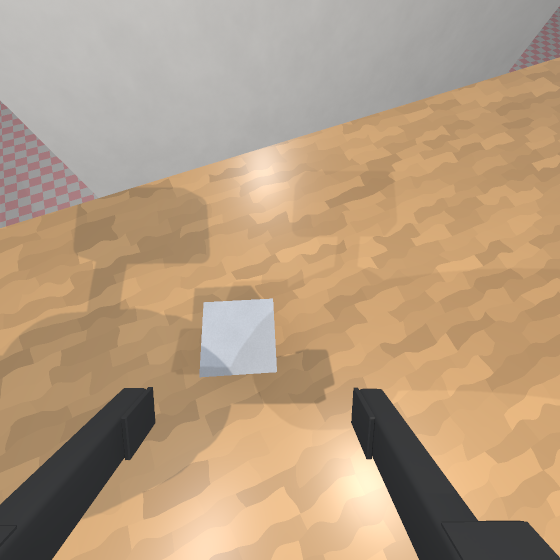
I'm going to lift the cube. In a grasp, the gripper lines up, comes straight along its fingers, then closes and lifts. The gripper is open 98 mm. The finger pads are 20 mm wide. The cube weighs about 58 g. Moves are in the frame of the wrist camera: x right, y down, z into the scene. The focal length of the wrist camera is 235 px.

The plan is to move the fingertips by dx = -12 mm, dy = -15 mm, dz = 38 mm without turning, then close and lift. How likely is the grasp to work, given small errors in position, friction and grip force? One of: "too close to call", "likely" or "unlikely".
likely
